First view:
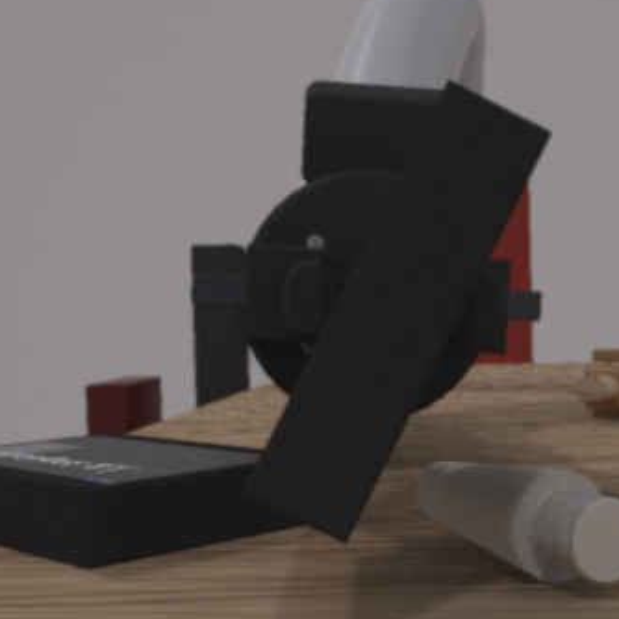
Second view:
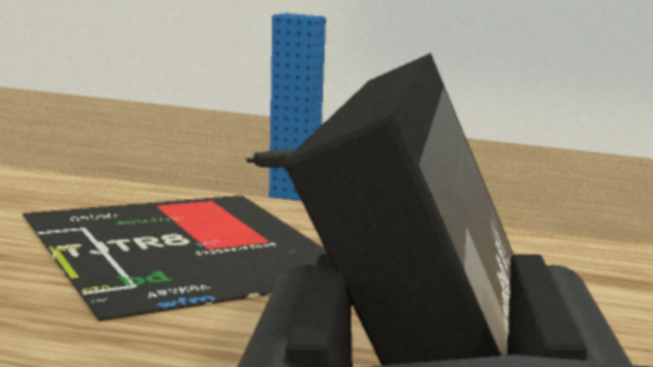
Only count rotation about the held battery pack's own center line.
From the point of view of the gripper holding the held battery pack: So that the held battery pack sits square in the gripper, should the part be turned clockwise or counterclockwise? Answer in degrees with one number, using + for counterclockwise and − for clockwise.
-24

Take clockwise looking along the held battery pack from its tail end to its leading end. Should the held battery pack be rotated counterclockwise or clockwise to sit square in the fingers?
Clockwise

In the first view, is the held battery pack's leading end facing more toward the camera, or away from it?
Toward

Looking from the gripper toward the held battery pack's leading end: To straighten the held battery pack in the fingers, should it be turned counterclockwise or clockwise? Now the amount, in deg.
Clockwise, 24°
